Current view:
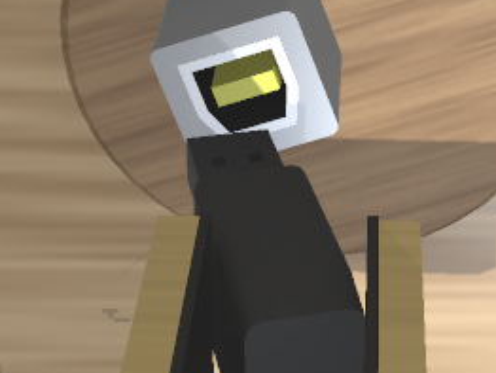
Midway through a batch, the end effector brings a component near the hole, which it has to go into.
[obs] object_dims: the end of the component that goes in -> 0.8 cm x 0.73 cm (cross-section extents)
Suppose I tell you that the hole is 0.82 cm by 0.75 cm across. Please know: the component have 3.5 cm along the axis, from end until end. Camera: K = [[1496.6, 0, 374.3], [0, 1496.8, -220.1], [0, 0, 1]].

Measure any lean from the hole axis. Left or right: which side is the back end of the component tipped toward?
Right
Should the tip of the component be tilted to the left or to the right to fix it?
The tip should be tilted to the right.
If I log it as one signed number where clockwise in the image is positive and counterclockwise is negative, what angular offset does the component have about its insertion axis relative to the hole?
20°
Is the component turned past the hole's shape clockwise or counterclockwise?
clockwise
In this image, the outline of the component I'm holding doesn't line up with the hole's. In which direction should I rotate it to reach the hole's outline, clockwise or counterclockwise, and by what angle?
Counterclockwise, 20°.
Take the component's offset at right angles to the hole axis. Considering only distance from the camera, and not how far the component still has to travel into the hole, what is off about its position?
It is too far from the camera
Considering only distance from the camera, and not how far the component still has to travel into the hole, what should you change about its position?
Move it closer to the camera
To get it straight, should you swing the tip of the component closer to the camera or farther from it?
closer
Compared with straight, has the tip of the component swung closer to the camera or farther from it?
farther
